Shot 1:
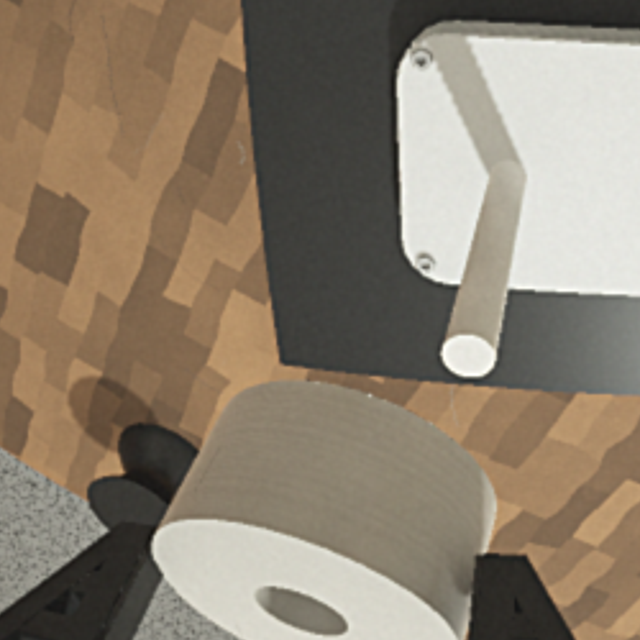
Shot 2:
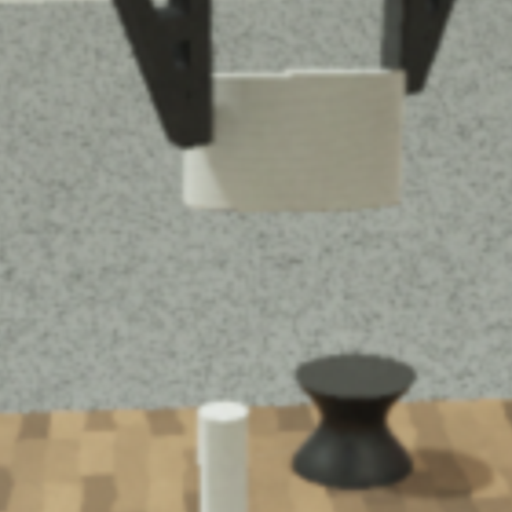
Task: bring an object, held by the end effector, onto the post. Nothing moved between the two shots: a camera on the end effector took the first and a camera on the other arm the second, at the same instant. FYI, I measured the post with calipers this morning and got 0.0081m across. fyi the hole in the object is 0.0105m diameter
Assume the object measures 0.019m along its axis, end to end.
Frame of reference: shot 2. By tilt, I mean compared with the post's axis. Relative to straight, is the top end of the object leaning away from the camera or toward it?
It leans 11 degrees away from the camera.

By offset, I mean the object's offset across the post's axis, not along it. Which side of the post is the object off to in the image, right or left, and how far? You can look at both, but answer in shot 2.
Right, 11.3 mm

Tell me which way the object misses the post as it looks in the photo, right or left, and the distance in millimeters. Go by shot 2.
Right, 11.3 millimeters

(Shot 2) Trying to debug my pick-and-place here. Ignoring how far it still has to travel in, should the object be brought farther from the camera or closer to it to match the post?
Farther

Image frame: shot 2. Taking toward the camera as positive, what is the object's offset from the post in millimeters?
1.6 mm

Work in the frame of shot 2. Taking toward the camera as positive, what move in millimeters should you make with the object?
-1.6 mm
